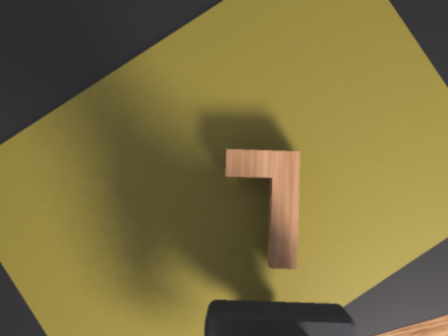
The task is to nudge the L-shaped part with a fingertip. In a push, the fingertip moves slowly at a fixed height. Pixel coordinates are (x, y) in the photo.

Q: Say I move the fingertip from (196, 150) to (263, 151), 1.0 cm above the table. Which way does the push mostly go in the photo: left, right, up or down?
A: right

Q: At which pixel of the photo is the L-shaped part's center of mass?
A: (273, 195)

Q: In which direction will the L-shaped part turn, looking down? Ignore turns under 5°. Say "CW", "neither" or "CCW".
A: CW
